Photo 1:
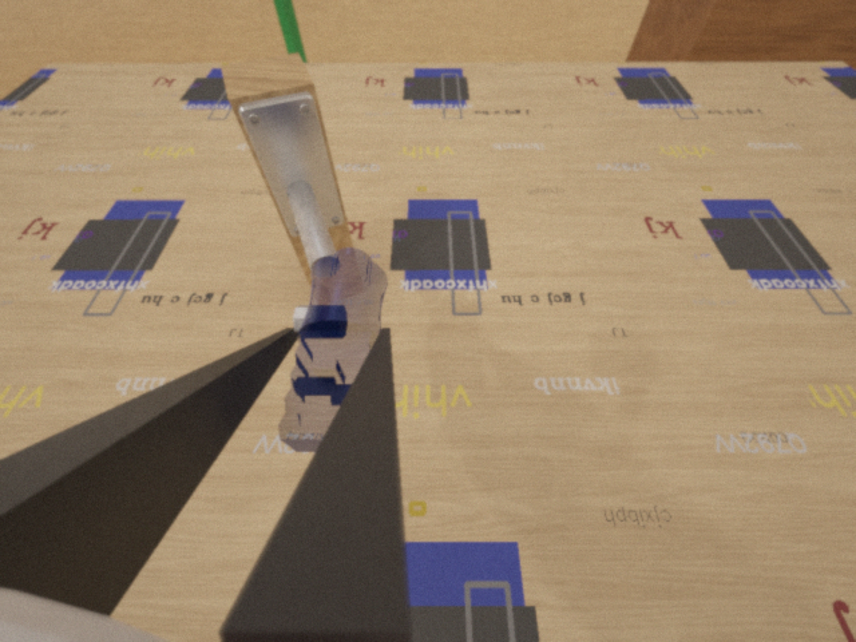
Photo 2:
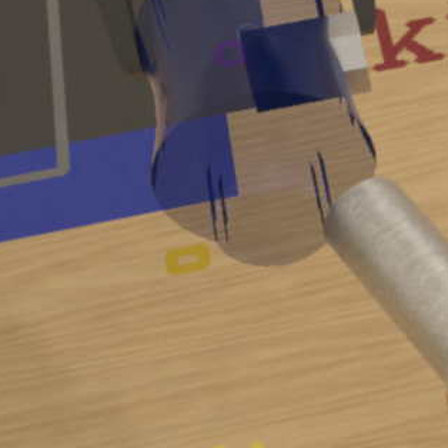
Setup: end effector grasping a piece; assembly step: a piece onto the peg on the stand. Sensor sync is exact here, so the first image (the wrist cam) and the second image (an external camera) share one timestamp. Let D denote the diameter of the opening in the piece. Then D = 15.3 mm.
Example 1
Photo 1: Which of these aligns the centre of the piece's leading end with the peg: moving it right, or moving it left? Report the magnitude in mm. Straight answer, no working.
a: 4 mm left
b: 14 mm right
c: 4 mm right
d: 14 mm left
d
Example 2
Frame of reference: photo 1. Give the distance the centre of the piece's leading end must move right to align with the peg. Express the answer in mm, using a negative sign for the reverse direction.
-14
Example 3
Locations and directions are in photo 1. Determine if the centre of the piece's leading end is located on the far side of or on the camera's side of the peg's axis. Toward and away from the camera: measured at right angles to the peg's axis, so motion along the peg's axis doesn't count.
Camera's side
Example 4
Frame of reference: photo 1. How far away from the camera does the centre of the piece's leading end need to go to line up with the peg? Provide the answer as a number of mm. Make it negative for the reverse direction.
2
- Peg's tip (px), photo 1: [325, 267]
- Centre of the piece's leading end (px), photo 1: [353, 260]
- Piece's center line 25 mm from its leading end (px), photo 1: [346, 301]
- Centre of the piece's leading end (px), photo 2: [275, 228]
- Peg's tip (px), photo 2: [363, 213]
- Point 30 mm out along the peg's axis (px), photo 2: [269, 105]
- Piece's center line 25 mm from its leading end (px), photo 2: [256, 116]
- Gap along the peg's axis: 4 mm
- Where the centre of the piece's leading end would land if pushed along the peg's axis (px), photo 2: [286, 242]
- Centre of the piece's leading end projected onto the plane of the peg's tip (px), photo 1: [351, 255]
